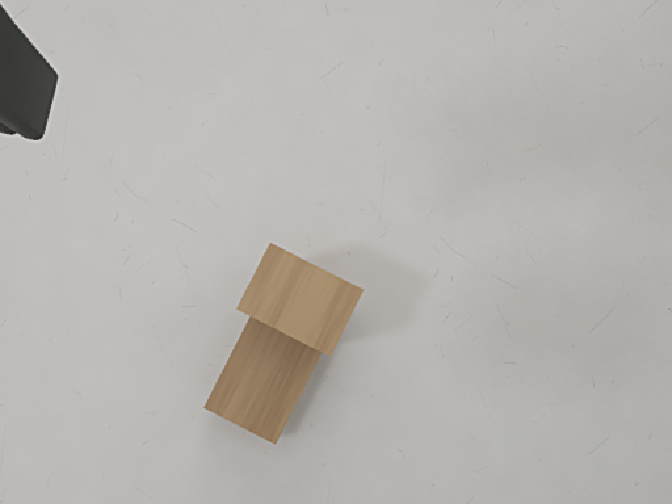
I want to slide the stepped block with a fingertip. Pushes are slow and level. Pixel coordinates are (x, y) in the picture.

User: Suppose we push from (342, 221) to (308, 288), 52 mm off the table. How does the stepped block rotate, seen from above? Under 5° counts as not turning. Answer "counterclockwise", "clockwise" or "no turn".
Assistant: no turn
